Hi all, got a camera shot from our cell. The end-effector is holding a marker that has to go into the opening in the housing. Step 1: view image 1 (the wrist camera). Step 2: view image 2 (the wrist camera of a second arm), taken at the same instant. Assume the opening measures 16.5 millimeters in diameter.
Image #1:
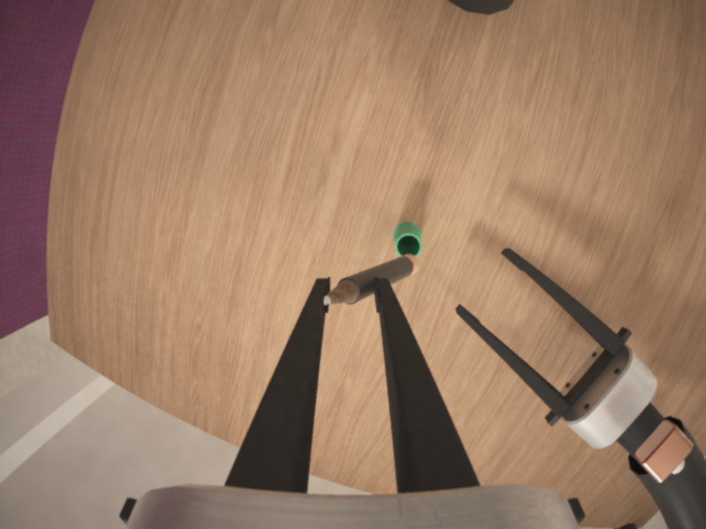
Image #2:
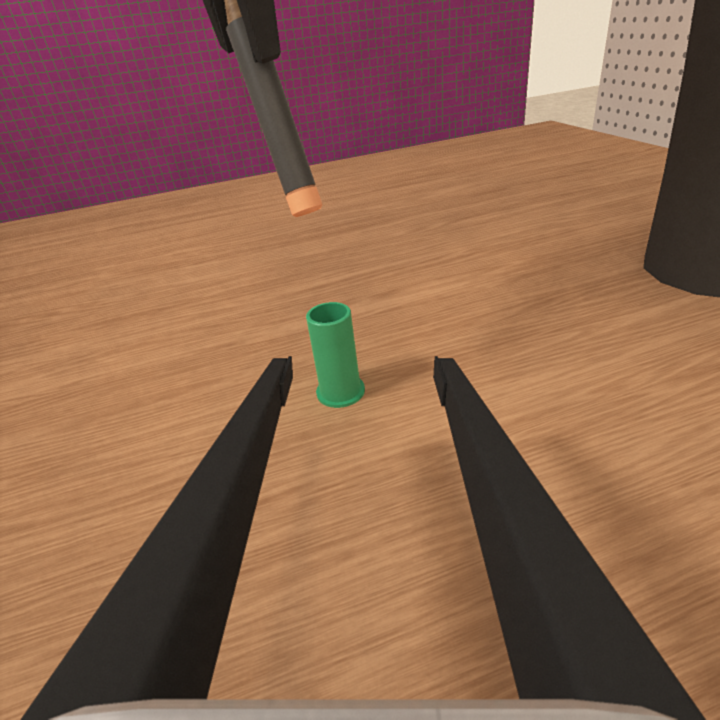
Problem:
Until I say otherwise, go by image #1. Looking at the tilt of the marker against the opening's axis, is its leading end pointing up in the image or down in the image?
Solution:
down
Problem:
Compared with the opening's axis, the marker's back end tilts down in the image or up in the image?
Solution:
up
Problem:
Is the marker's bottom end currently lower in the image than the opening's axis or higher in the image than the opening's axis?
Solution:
lower
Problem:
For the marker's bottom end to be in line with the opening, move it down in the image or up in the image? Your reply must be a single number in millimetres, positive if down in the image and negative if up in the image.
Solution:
-1.7
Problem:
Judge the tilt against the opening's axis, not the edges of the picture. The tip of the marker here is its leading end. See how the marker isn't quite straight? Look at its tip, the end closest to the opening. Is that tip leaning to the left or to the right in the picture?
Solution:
Right
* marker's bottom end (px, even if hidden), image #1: [409, 264]
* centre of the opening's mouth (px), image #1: [408, 246]
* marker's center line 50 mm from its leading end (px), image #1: [367, 282]
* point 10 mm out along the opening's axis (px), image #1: [408, 249]
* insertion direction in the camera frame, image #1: [0.13, -0.27, 0.95]
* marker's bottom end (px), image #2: [308, 212]
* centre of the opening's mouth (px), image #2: [328, 312]
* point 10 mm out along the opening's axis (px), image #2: [325, 292]
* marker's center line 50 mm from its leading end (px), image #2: [260, 76]
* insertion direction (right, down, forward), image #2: [0.10, 0.81, 0.57]
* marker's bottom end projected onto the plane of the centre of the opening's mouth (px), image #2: [325, 314]
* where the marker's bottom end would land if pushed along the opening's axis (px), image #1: [408, 248]
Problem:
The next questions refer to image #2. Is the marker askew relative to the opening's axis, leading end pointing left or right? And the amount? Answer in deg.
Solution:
right, 10°
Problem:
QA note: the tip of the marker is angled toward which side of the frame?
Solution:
Right
